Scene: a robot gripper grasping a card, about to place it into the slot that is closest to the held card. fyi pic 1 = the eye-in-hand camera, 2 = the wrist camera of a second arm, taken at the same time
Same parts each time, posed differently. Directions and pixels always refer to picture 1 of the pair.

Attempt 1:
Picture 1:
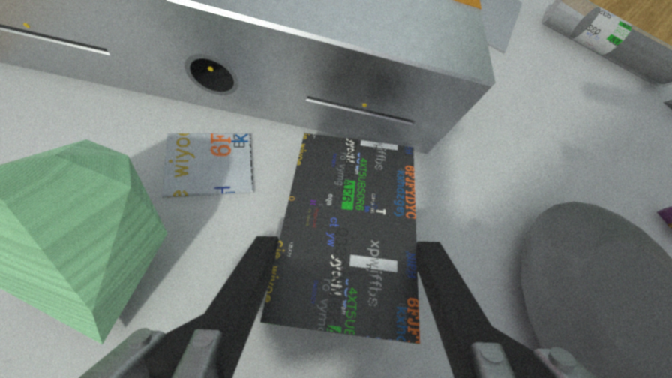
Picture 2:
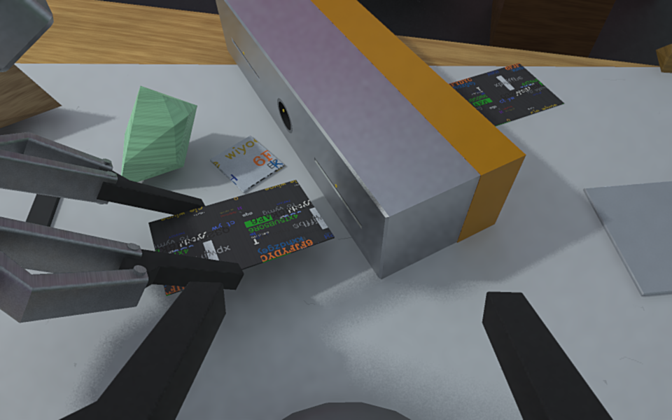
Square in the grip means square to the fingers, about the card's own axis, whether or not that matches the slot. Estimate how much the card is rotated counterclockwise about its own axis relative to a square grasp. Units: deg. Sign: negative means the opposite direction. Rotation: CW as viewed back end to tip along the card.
-5
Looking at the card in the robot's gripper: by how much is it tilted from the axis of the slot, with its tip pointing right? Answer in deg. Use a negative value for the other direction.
1
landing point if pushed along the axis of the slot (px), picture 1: (360, 117)
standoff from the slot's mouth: 14.7 mm

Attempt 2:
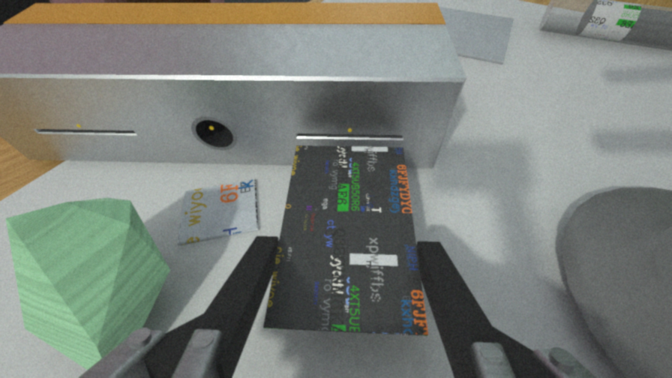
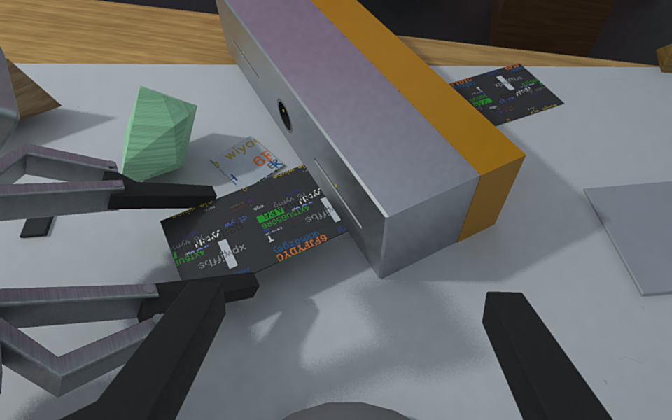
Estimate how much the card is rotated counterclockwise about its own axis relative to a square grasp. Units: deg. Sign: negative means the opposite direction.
0
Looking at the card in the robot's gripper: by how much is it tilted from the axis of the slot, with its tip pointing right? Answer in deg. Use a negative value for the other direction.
0
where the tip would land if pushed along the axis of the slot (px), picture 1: (349, 136)
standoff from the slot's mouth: 7.4 mm

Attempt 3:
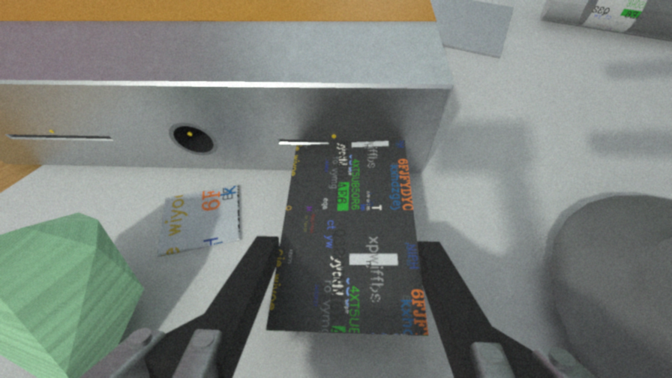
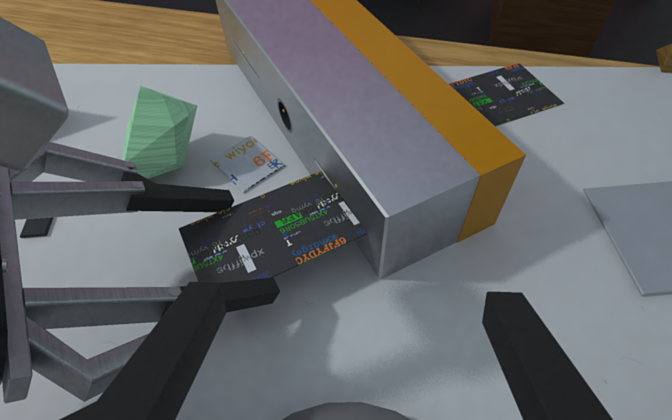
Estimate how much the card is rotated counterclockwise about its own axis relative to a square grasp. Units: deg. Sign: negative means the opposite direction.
5
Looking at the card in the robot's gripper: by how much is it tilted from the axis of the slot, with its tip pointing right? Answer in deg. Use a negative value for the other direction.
0
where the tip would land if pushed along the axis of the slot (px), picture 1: (349, 142)
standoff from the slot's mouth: 0.1 mm

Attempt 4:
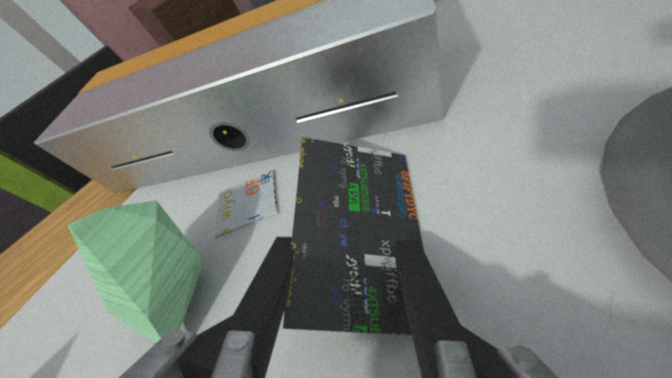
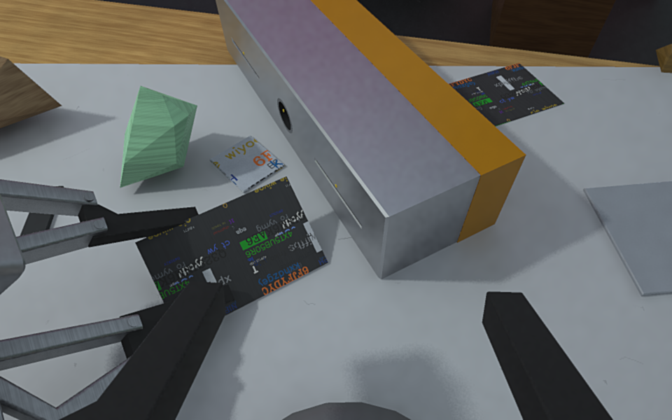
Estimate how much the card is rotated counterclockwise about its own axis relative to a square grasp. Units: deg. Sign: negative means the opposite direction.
-15
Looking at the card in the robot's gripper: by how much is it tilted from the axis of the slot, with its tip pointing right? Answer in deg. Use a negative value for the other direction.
-2
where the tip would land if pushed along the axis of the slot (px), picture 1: (355, 119)
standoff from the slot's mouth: 20.6 mm

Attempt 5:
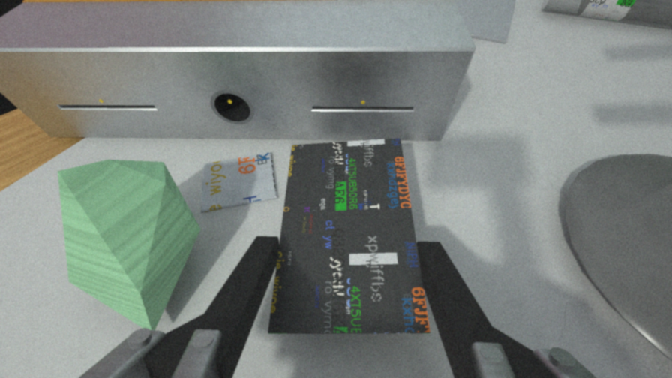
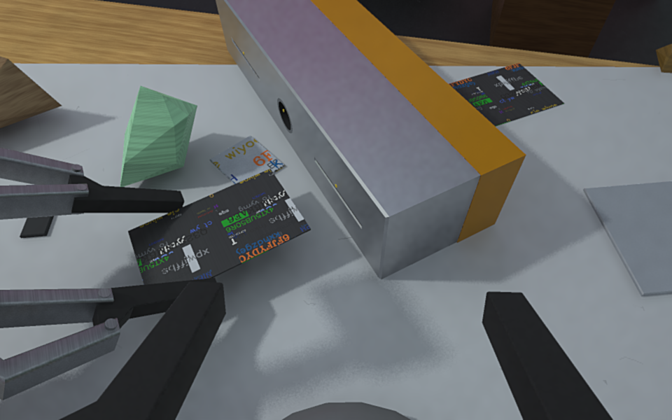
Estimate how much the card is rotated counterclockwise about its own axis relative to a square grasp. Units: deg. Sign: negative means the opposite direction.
5
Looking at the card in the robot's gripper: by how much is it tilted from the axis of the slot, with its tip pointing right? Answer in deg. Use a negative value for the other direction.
-1
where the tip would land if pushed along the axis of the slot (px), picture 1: (346, 109)
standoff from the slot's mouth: 25.0 mm
